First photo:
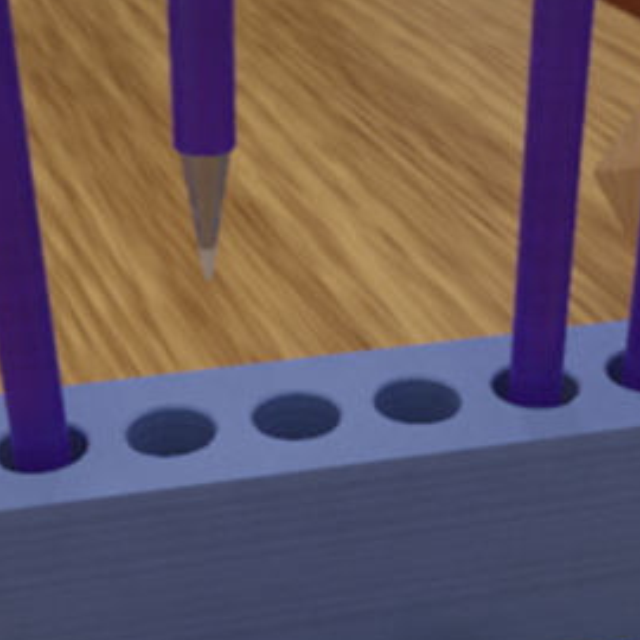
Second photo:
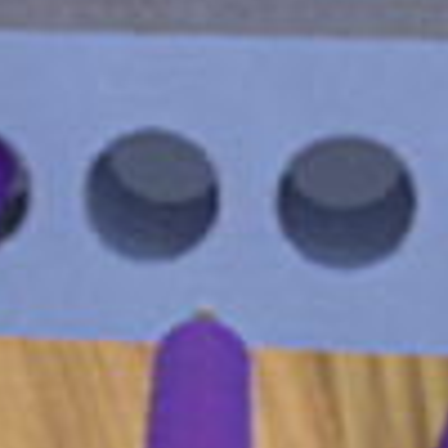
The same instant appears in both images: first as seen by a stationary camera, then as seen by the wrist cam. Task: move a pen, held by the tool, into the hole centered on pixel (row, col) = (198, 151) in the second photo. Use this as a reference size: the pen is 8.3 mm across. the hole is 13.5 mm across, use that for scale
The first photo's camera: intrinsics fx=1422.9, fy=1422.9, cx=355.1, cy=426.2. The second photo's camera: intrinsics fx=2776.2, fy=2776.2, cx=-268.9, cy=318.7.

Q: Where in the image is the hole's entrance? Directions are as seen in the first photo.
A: [170, 429]

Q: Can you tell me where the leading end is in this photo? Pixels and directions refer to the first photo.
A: [208, 277]

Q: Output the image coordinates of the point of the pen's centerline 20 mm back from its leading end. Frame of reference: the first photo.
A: [204, 139]

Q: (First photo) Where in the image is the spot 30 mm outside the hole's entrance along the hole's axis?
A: [154, 245]

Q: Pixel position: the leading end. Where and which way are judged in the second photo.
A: [204, 308]

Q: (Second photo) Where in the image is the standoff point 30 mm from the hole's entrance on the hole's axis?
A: [129, 265]

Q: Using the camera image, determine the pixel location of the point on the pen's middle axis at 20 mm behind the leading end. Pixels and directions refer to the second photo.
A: [201, 368]

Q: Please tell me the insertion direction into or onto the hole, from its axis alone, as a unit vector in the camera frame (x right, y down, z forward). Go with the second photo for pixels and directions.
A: [0.21, -0.24, 0.95]

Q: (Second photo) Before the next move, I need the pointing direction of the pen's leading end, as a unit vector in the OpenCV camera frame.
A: [0.17, -0.26, 0.95]

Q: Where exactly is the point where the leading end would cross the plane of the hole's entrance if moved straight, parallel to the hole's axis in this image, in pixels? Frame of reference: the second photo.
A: [216, 244]

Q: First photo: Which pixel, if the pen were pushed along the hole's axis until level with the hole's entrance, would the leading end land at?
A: [219, 440]

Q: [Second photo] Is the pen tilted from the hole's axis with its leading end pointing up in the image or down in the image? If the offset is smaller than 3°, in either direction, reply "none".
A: none

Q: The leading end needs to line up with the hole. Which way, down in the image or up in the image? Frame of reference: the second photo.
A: up

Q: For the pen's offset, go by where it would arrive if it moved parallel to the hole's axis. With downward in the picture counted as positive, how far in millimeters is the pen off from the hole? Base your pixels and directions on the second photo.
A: +4.4 mm

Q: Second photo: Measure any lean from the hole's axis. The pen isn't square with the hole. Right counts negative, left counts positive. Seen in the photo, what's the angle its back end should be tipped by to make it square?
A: 2.0°

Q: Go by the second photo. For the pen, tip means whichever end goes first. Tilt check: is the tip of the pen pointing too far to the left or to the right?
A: left

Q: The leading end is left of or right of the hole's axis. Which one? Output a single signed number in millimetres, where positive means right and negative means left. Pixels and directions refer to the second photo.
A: +6.6

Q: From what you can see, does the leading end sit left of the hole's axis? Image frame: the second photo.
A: no

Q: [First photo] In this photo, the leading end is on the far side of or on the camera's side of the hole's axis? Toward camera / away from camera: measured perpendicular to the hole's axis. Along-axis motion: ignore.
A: camera's side
